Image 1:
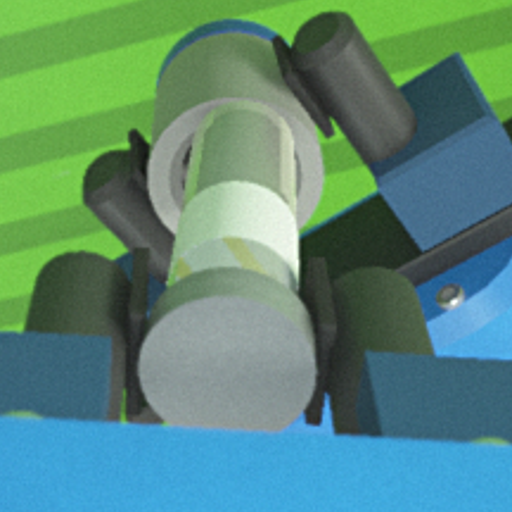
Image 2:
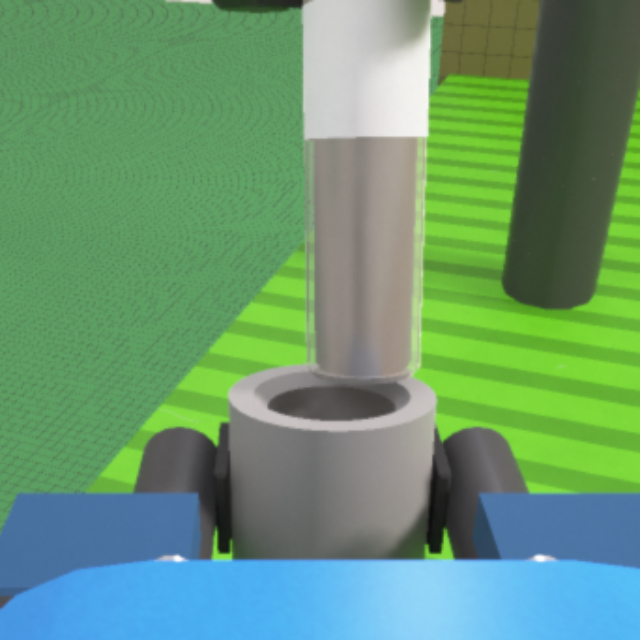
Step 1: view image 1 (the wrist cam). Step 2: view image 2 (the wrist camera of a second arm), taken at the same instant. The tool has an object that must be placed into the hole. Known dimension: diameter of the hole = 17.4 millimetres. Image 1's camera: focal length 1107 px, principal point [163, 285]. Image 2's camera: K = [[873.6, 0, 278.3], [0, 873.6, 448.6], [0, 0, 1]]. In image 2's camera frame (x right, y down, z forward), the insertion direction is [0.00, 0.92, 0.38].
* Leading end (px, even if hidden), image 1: [243, 146]
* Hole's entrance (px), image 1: [235, 179]
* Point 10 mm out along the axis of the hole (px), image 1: [236, 209]
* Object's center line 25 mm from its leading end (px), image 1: [238, 217]
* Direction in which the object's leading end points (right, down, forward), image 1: [0.09, -0.49, 0.87]
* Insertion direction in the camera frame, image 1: [0.03, -0.53, 0.85]
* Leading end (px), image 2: [362, 372]
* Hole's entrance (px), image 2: [331, 393]
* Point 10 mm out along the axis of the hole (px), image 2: [333, 320]
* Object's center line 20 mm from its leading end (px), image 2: [364, 223]
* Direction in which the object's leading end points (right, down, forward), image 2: [0.02, 0.95, 0.31]
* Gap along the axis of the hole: 1.5 mm
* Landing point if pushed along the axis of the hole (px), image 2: [362, 382]
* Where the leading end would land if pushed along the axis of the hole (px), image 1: [242, 142]
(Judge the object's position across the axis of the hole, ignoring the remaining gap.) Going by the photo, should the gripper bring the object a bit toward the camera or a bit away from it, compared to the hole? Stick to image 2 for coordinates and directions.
A bit toward the camera, 5.1 mm.
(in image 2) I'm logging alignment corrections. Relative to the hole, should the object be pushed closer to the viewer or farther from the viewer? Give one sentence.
It should be pushed closer to the viewer.
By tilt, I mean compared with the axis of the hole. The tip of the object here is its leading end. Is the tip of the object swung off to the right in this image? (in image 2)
Yes.
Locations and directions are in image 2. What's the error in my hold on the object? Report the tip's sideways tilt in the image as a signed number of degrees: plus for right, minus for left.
2°
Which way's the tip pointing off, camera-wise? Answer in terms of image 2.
Toward the camera.
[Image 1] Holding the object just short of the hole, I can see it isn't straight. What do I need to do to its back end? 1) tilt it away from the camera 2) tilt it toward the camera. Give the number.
1
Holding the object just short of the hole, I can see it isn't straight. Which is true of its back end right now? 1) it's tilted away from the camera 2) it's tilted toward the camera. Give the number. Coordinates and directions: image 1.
2
